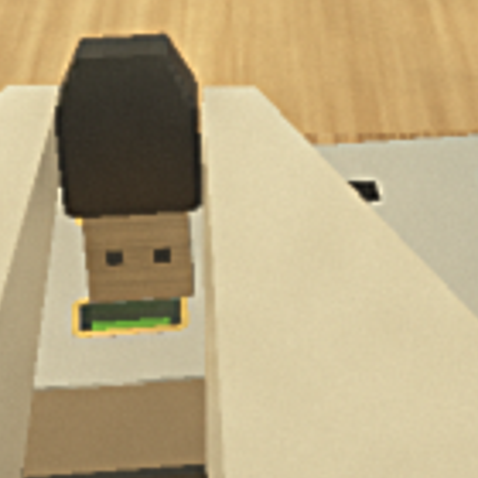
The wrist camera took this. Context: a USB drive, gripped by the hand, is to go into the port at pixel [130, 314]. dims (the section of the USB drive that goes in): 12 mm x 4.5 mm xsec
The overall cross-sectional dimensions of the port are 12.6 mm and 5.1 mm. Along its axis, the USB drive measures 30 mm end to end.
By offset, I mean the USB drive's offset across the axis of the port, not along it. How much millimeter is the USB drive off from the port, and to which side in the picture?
1.7 mm to the right
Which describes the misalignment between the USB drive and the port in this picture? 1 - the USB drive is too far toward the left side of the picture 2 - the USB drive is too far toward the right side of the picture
2
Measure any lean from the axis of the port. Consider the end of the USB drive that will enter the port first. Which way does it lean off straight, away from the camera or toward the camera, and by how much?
Toward the camera, 8°
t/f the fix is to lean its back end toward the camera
true
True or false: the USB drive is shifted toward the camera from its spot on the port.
True
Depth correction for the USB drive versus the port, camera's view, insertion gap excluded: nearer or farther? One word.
farther
